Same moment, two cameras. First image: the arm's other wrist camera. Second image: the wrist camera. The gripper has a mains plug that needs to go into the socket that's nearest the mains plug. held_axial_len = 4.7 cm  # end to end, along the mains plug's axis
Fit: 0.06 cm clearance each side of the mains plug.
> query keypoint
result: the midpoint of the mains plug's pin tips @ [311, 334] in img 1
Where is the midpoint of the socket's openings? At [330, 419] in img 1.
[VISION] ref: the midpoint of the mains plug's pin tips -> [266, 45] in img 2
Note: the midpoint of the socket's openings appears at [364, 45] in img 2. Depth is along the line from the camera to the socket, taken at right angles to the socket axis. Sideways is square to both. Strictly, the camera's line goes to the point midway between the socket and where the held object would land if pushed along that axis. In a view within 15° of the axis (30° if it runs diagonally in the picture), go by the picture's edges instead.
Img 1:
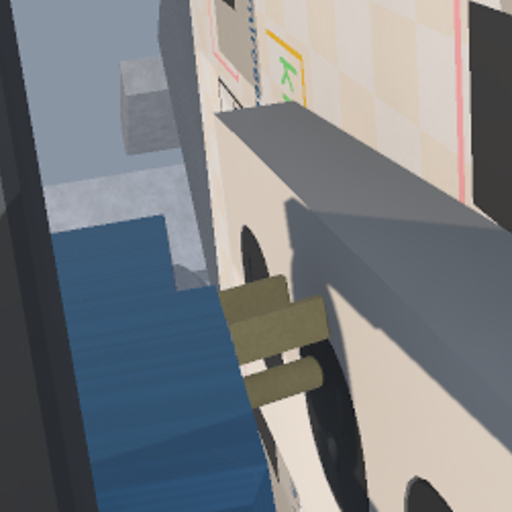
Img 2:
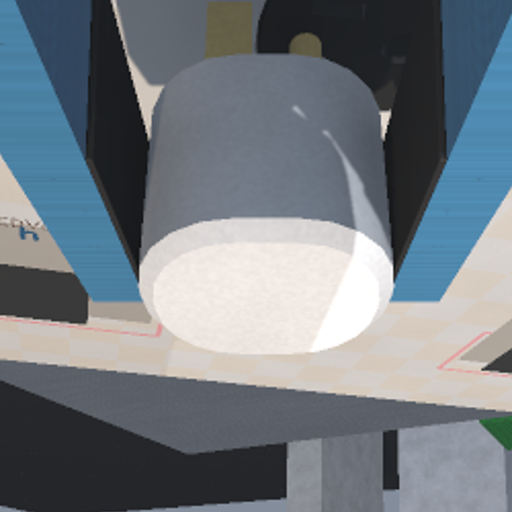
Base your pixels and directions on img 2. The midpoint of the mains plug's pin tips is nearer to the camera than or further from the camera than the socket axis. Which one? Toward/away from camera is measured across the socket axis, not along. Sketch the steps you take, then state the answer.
Img 2: tip at [266, 45], socket at [364, 45]
Img 1: tip at [311, 334], socket at [330, 419]
Let g be the gap along the axis, d the offset away from img 2's camera, and s the offset to the right in img 2
s ≈ -14.7 mm
In img 2 it looks -0.9 mm out along the axis: 0.75 g + 0.66 d + 0.05 s = -0.9
In img 1 it looks -0.5 mm out along the axis: 0.97 g + 0.21 d + 0.1 s = -0.5
Solving: g = 1.4 mm, d = -1.8 mm
=> Nearer

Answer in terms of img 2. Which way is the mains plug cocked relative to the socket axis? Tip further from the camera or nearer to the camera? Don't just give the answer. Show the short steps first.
If it were straight, the mains plug would be seen about 49° from end-on
It's seen about 38° from end-on
Its tail end leans 49 - 38 = 11° nearer to the camera, so its tip points further from the camera
=> Further

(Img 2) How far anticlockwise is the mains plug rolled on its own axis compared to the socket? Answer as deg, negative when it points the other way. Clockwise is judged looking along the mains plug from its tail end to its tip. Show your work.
Across its tip, its midline runs from [211, 45] to [321, 45]
Matched to the socket, that would run from [211, 39] to [320, 50]
So it's rolled about 6° anticlockwise
=> 6

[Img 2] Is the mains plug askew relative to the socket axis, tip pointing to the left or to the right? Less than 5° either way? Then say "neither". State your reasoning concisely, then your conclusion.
Tip at [266, 45]
30 mm back along its center line: [266, 199]
If it were straight, that would be at [260, 225]
The difference has a component of 7.7 px to the right
At about 7.3 px/mm, that's 7.7 / 7.3 = 1.1 mm
Its tail end leans asin(1.1 / 30) = 2° that way, so its tip points to the left
=> neither

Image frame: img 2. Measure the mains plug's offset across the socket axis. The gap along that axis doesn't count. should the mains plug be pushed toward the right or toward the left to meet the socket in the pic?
toward the right

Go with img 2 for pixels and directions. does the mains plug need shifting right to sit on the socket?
yes
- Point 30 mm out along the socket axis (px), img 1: [149, 455]
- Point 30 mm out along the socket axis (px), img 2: [365, 223]
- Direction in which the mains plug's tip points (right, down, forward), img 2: [0.00, -0.90, 0.43]
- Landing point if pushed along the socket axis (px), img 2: [266, 37]
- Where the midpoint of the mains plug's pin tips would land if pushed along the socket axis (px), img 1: [319, 333]

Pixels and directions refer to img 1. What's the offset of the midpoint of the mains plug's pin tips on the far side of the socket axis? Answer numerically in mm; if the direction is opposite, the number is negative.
-7.5

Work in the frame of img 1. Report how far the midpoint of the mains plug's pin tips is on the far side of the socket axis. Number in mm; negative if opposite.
-7.5

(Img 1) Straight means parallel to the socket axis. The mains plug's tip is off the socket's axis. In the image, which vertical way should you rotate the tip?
Down

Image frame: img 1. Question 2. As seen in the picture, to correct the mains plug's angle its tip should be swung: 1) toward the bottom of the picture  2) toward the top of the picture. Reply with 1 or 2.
1
